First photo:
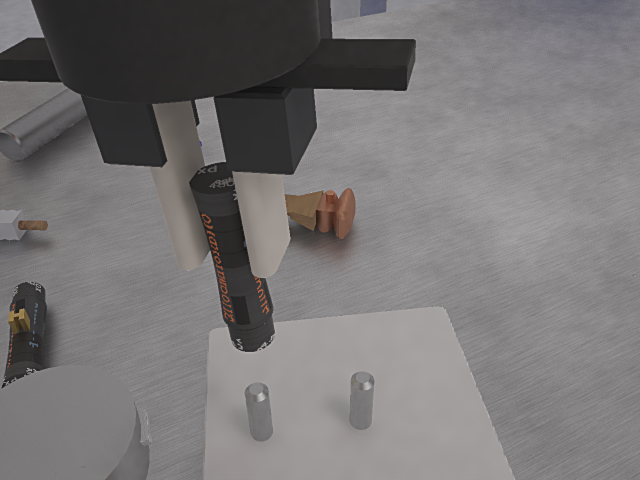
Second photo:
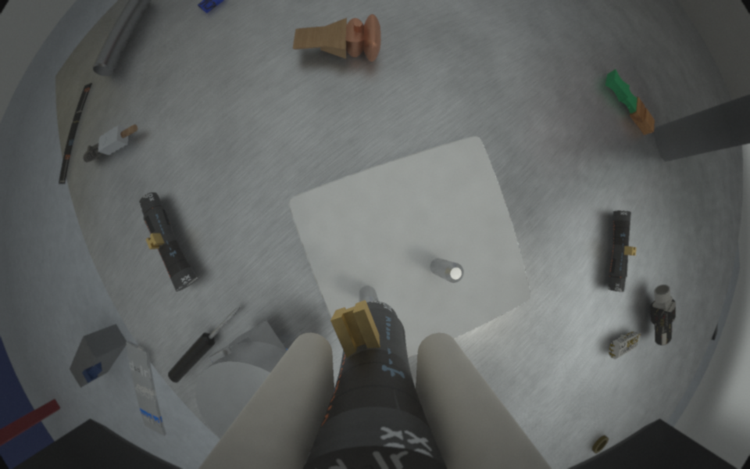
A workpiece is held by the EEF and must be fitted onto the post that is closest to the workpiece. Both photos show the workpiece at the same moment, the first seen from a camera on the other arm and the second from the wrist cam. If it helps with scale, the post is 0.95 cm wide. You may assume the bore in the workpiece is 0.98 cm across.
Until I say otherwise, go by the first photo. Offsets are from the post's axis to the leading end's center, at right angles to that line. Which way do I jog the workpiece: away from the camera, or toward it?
toward
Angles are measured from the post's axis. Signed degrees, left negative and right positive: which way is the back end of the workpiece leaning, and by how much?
-3°
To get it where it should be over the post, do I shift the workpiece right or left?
left
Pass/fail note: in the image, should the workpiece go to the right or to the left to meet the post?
To the left
